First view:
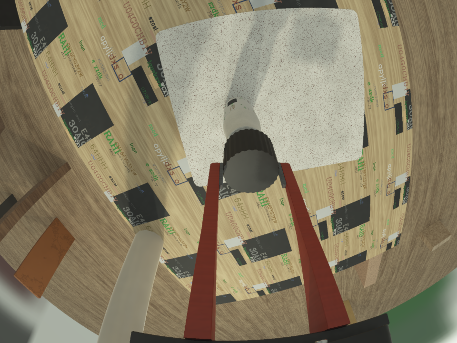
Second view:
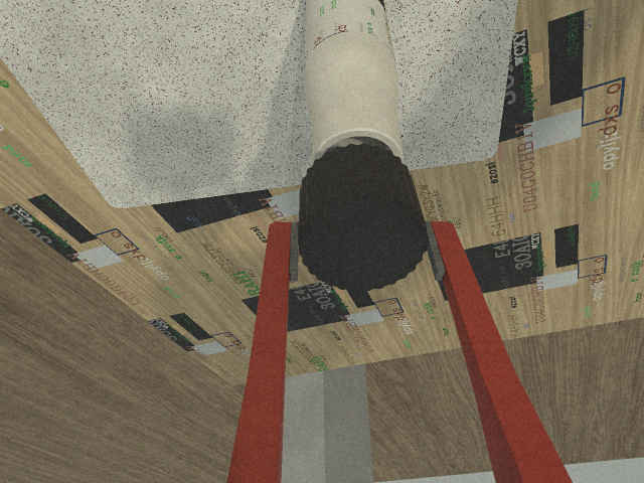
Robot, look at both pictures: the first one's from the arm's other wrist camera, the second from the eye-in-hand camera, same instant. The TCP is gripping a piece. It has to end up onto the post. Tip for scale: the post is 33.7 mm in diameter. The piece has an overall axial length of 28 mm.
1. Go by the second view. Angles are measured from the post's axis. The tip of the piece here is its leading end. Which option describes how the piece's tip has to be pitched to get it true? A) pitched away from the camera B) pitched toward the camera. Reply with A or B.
B

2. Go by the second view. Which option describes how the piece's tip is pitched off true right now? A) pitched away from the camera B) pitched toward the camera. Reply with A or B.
A

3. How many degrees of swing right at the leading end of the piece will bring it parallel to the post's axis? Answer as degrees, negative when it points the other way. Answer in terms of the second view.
2

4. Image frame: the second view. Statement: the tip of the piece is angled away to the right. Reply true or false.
false
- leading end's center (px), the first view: (248, 150)
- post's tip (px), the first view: (245, 145)
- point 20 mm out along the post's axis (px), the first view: (247, 154)
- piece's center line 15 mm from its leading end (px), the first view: (250, 161)
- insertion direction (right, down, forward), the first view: [-0.01, -0.48, 0.88]
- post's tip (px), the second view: (357, 165)
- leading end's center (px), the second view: (356, 194)
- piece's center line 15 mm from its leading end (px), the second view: (359, 219)
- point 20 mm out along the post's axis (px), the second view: (360, 205)
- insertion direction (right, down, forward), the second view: [0.00, -0.78, 0.63]
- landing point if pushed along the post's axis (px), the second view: (354, 167)
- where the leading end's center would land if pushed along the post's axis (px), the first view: (247, 144)
